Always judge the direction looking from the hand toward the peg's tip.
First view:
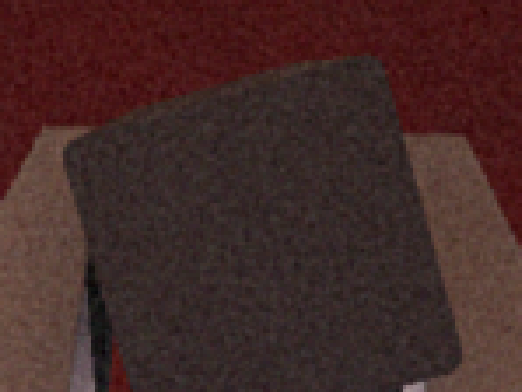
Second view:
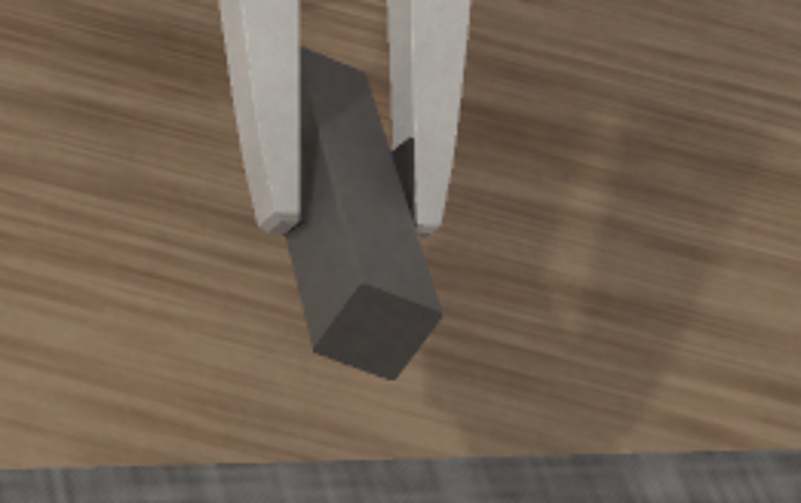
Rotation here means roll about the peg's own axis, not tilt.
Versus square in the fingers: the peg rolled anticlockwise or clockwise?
Anticlockwise
